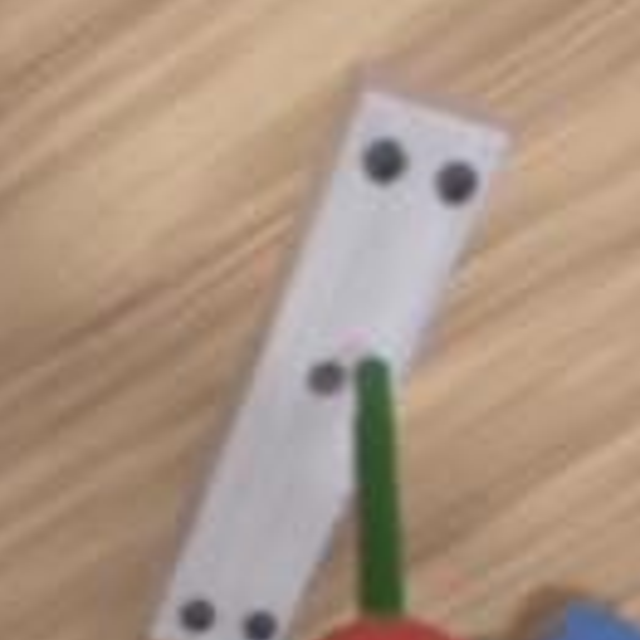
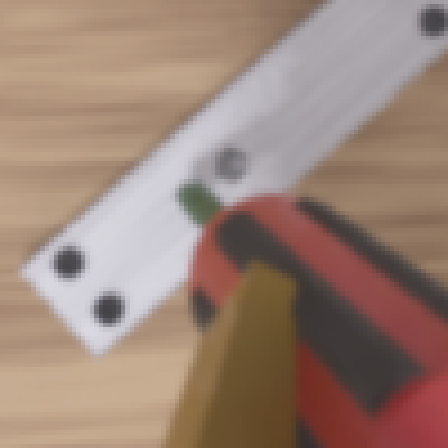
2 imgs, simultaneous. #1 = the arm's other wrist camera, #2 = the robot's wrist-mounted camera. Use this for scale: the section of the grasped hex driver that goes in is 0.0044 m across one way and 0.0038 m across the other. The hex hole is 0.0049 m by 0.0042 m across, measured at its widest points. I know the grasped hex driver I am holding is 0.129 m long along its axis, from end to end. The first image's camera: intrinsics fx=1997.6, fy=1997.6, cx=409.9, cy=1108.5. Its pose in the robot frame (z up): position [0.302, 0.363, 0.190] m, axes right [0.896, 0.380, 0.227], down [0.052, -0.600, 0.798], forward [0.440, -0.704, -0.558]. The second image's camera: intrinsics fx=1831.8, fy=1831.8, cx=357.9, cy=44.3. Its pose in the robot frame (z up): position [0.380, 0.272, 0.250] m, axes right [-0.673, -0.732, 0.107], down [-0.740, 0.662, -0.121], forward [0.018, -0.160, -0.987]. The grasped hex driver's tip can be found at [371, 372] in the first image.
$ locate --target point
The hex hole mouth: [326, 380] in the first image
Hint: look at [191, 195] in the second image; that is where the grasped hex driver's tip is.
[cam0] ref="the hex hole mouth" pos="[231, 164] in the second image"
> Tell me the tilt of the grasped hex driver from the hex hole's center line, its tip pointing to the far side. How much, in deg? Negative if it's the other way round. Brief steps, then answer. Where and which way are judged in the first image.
Tip at [371, 372]
30 mm back along its center line: [378, 535]
If it were straight, that would be at [440, 561]
The difference has a component of 40.4 px to the near side
At about 8.36 px/mm, that's 40.4 / 8.36 = 4.8 mm
Its tail end leans asin(4.8 / 30) = 9° that way, so its tip points to the far side
So: +9

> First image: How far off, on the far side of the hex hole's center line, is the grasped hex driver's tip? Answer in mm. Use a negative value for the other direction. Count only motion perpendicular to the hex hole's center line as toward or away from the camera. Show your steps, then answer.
Tip at [371, 372], hex hole at [326, 380]
Gap along the axis ≈ 8.4 mm
Pushed straight in, it lands at [354, 324]
Its miss has a component of 42.1 px to the near side
Scale that way ≈ 8.17 px/mm
Offset = 42.1 / 8.17 = 5.2 mm
So: -5.2

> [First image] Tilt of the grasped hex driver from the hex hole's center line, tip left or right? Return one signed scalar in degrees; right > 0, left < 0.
+9

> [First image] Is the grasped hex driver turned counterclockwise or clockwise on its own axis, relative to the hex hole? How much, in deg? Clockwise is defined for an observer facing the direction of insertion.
Unclear from this view: somewhere between 7 degrees counterclockwise and 39 degrees counterclockwise. I'd look again from closer, or from another side.

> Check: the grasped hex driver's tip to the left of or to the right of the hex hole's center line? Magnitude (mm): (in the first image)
4.7 mm right

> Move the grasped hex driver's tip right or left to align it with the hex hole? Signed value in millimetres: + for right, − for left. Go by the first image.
-4.7
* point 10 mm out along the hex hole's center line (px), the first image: [346, 437]
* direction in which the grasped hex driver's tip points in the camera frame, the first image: [-0.03, -0.75, 0.66]
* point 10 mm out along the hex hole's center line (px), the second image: [234, 160]
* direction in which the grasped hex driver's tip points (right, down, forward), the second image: [-0.23, -0.07, 0.97]
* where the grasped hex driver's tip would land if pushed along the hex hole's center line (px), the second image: [190, 197]

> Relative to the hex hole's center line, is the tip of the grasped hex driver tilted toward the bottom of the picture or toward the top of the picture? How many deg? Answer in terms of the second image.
11 degrees up

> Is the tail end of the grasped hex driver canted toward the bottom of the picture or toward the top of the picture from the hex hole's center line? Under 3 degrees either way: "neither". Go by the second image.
down

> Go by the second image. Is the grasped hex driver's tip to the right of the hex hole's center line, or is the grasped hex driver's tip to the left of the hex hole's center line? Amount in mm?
5.4 mm left

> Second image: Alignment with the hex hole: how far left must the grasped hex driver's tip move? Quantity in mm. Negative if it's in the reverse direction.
-5.4
